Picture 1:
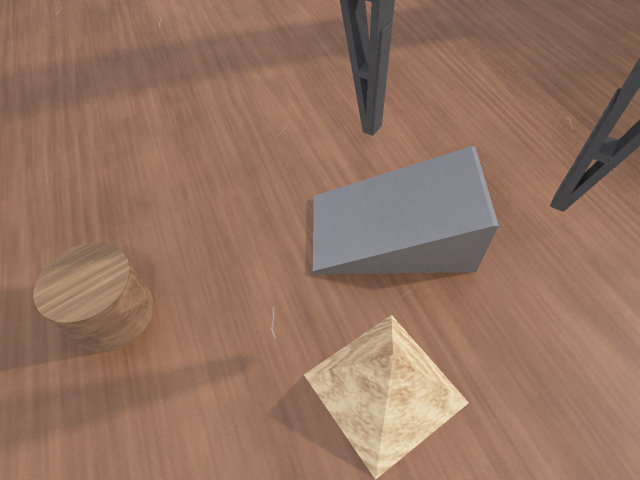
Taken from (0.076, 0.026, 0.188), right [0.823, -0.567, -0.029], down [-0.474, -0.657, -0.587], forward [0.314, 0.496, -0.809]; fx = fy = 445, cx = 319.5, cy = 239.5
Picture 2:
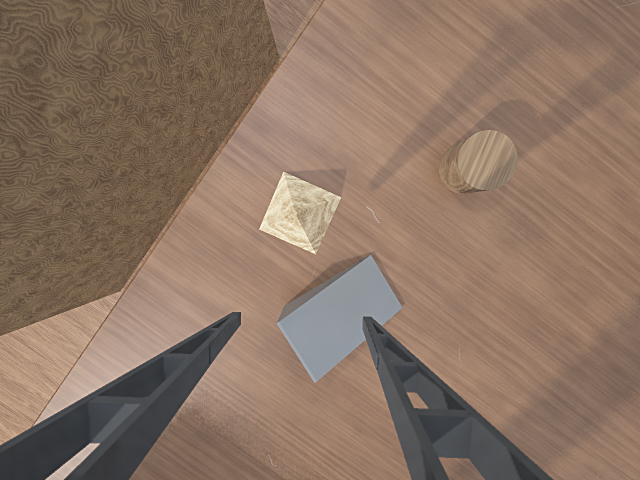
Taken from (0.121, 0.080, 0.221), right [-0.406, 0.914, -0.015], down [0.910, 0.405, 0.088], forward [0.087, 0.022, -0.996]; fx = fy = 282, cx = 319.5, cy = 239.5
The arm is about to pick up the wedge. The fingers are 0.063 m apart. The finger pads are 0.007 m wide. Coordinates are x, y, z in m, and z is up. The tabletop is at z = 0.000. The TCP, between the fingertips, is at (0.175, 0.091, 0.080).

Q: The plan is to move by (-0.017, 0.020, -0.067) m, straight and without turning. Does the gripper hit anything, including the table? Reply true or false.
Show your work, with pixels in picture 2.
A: Path of the gripper's tip: (301, 320) to (342, 277)
Height above the table: 0.080 m to 0.013 m
Nothing is in the way.
Answer: false
